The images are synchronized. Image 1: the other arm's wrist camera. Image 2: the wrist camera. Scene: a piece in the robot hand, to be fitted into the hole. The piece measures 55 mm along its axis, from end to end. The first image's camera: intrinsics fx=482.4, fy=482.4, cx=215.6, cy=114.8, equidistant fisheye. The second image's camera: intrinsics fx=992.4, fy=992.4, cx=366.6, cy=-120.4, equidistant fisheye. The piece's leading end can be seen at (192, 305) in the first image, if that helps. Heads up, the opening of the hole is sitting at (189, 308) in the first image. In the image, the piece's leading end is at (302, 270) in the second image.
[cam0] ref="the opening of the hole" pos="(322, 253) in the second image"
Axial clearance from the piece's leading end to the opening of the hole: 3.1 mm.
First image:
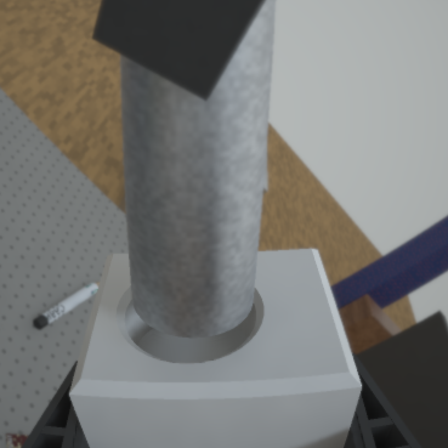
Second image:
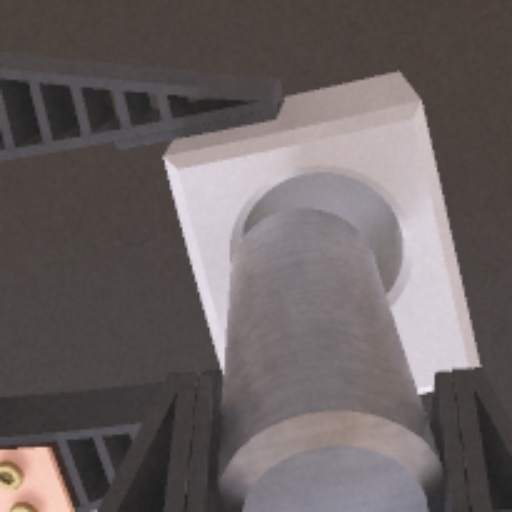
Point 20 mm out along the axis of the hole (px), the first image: (182, 204)
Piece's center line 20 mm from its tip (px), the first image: (193, 192)
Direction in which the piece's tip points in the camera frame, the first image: [-0.03, 0.95, 0.32]
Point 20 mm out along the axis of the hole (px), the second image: (326, 308)
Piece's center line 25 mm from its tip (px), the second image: (313, 356)
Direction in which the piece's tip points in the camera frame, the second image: [-0.11, 0.01, 0.99]
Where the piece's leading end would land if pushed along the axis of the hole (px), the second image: (302, 262)
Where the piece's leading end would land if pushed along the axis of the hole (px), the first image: (193, 320)
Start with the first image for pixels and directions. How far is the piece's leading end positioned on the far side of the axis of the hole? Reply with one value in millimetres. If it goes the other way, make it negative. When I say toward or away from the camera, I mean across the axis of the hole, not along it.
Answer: -3
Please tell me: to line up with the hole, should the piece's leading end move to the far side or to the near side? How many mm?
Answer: 3 mm to the far side
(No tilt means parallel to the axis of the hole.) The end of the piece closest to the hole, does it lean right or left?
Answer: It leans left.
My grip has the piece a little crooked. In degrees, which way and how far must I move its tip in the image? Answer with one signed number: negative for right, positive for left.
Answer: -3°
